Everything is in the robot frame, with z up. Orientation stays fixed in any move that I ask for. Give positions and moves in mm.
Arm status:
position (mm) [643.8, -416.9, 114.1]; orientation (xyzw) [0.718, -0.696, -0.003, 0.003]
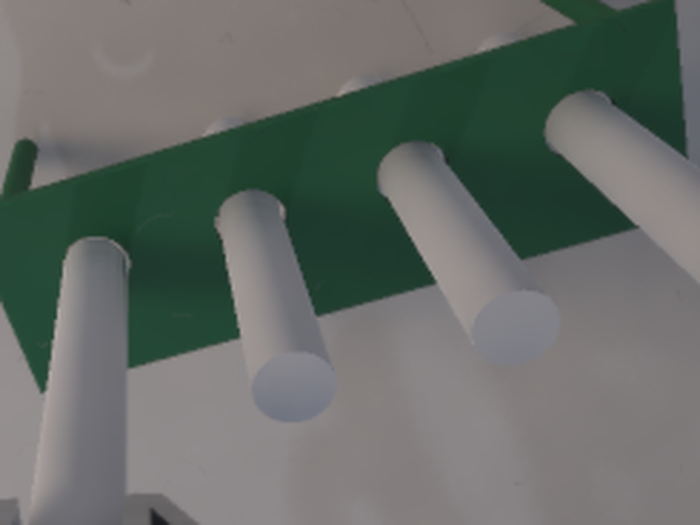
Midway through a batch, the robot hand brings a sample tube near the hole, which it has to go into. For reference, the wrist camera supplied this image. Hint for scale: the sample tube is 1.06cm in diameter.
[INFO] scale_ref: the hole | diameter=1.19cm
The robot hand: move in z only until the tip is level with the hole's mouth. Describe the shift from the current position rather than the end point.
[0.0, 0.0, -0.4]

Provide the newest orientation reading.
[0.718, -0.696, -0.003, 0.003]

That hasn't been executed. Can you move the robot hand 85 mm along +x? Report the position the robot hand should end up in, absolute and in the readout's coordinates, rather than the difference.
[728.8, -416.9, 114.1]
